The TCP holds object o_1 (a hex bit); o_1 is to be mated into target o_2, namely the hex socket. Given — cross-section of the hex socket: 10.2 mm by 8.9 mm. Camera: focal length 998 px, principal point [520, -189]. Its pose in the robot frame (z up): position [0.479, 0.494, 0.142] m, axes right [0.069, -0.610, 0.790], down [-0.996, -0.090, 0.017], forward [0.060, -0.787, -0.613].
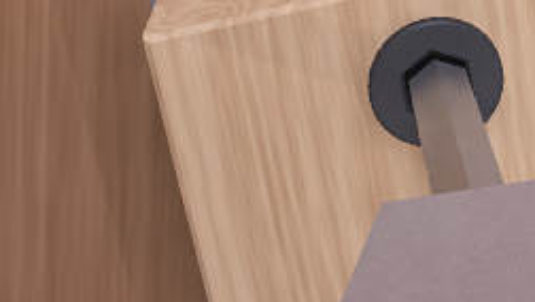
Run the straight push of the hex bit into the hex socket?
Yes. It's lined up and straight, so slide it straight in.

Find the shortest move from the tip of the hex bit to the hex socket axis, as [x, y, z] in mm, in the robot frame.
[0.2, 0.2, -0.1]

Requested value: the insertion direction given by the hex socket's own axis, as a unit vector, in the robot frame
[0.23, -0.62, -0.75]

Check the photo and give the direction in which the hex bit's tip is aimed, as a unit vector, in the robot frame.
[0.23, -0.62, -0.75]

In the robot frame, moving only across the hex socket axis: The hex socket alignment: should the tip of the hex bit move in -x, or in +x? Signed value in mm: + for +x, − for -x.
0.2

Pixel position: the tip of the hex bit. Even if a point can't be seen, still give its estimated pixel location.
[438, 88]

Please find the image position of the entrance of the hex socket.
[437, 85]

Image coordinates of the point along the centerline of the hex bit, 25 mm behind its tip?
[464, 181]

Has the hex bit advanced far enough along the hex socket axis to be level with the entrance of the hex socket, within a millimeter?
yes

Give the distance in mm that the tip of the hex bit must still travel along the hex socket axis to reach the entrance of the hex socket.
0.2 mm

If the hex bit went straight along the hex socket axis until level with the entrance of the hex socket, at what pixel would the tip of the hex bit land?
[438, 87]
